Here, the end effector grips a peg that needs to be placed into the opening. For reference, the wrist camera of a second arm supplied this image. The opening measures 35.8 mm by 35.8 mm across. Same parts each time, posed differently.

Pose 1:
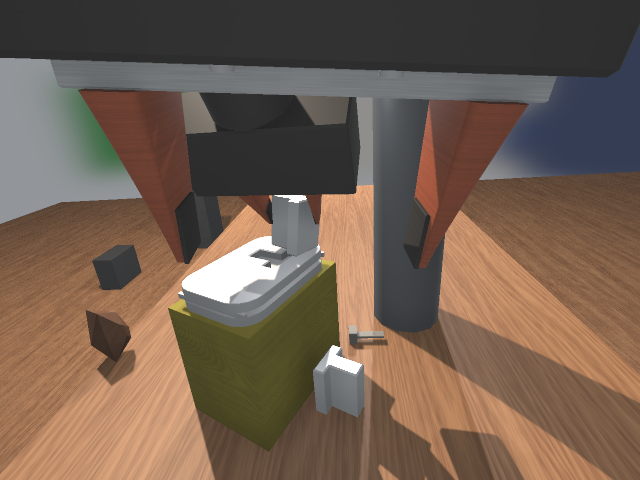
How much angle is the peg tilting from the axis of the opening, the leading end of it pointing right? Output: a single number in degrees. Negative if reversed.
-8
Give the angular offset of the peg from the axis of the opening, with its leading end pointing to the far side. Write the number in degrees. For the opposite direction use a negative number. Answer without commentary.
-3
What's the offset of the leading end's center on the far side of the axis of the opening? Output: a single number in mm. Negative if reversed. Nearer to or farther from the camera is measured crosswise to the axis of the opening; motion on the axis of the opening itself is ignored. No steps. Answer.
4.3
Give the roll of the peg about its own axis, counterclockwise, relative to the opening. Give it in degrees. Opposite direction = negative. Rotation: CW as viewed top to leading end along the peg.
-1
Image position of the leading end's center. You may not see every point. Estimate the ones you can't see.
(291, 247)
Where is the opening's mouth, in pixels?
(269, 255)

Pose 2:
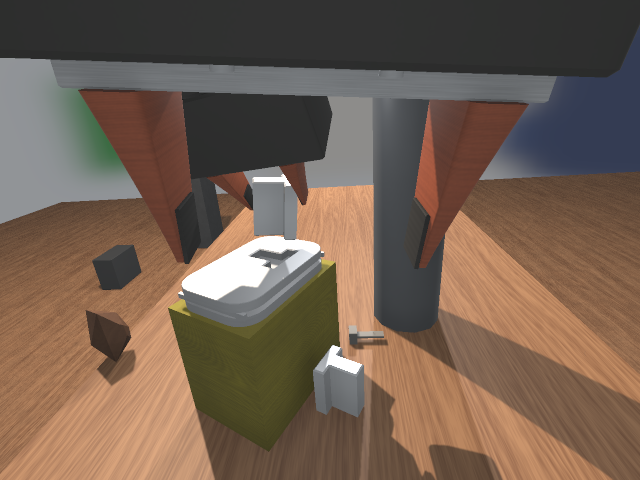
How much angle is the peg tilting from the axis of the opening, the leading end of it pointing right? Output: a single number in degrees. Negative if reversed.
-6
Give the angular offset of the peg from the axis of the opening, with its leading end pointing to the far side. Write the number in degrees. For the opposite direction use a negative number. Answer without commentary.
5
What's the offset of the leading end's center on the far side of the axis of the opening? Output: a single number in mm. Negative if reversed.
2.4
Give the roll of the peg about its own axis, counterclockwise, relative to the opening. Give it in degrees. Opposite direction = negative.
41
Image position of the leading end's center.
(274, 232)
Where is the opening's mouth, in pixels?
(269, 255)

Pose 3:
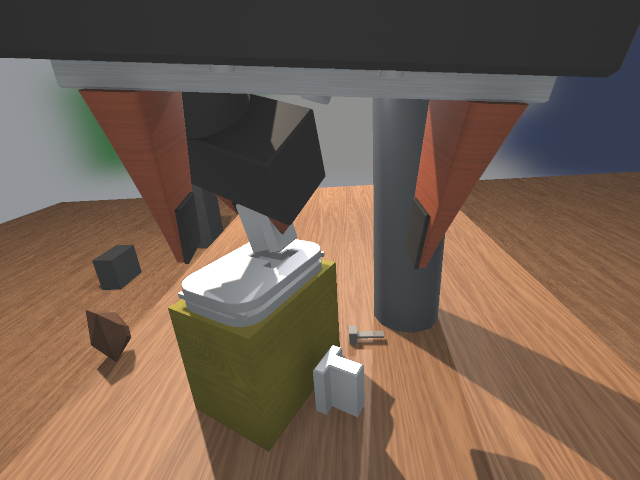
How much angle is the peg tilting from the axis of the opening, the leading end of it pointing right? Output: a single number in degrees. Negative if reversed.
12
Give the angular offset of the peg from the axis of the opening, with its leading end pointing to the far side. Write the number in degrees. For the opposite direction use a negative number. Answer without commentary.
-10
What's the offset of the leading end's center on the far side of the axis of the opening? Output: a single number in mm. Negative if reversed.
5.0
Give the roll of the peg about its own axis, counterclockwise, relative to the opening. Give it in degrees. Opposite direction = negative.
9
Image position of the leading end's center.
(273, 247)
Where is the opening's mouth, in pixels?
(269, 255)

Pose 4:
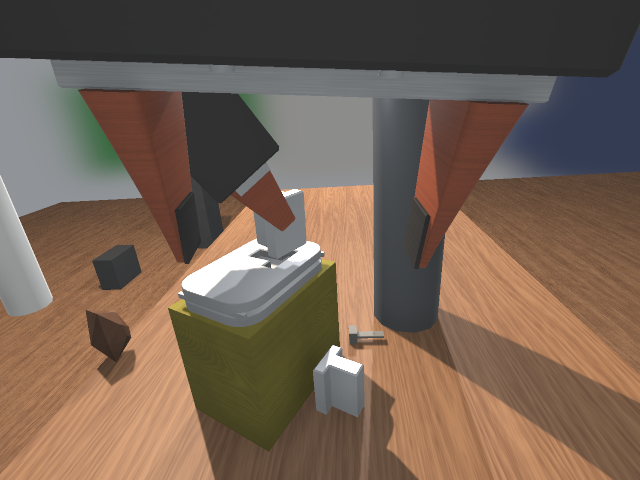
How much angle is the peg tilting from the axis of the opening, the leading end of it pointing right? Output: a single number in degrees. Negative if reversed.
-1
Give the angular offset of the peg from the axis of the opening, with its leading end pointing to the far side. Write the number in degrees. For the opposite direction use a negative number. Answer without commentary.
3
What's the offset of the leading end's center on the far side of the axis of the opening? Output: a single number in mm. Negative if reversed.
-11.9
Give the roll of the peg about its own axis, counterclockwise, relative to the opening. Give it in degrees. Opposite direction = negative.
-9
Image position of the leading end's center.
(277, 246)
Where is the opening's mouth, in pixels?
(269, 255)

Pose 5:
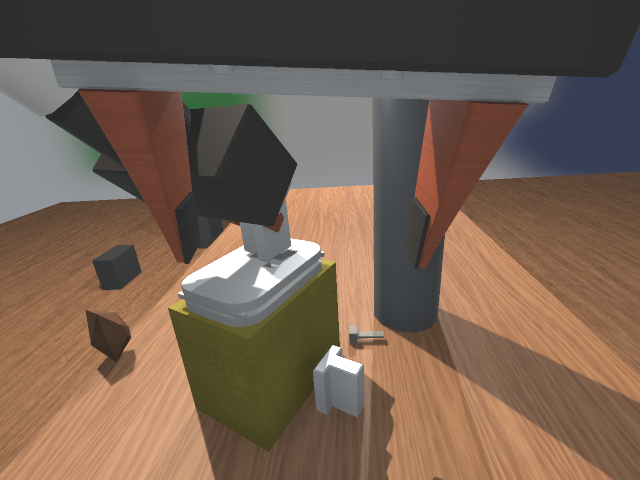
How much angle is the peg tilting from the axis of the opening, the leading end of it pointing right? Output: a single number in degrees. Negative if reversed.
1
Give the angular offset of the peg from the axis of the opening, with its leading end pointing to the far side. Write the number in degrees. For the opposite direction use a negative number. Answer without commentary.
-1
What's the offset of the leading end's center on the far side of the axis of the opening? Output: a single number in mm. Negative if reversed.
4.8
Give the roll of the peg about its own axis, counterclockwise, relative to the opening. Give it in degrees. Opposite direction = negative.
0
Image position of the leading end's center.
(264, 251)
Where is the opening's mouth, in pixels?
(269, 255)

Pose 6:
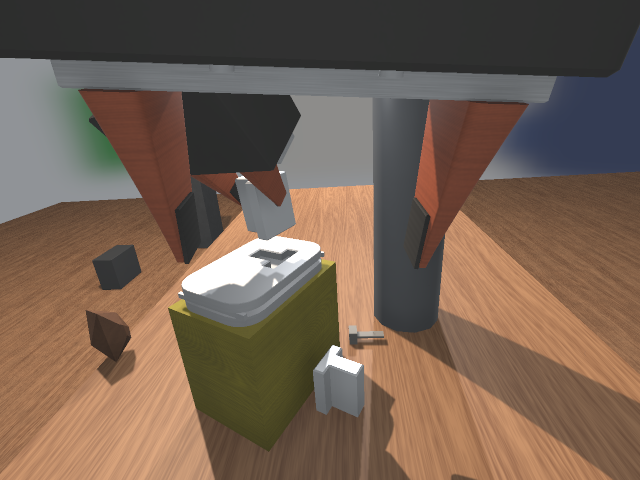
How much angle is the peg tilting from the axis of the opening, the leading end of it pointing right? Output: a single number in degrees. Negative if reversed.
5
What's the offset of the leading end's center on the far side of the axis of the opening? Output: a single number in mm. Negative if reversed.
-3.4
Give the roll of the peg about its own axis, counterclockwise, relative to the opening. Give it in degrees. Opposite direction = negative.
-7
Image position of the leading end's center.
(267, 230)
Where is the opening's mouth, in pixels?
(269, 255)

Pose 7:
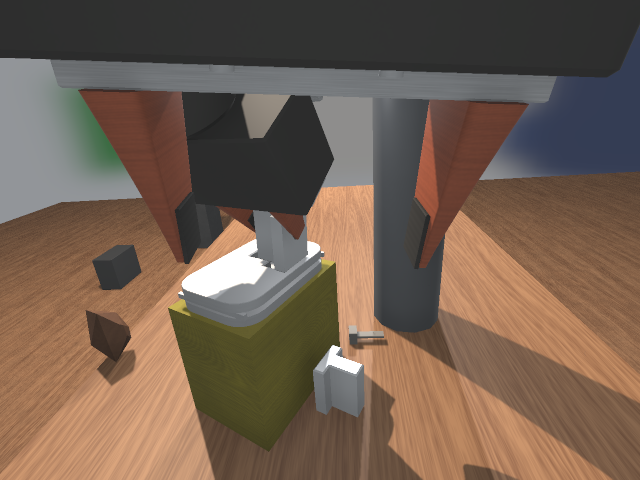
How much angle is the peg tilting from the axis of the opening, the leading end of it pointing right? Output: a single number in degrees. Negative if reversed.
-2
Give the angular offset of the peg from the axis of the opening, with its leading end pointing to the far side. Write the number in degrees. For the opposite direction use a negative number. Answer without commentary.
2
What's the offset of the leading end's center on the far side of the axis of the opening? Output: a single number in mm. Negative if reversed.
-14.3
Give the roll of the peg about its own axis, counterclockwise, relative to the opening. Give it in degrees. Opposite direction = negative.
1
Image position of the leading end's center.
(279, 260)
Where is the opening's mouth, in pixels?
(269, 255)

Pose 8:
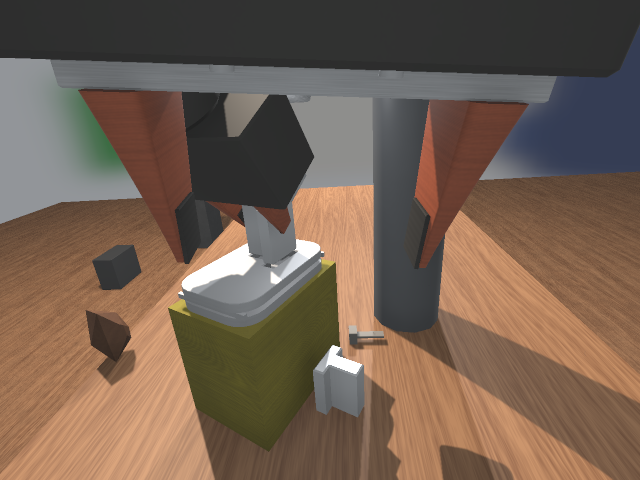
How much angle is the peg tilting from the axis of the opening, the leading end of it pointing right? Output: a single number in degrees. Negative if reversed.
0
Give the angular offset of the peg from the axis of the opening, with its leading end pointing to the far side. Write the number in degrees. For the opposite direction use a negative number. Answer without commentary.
0
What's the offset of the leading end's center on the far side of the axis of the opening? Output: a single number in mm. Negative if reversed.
0.0
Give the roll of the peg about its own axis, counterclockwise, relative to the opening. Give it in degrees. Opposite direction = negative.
0
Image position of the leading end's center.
(269, 254)
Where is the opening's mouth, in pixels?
(269, 255)
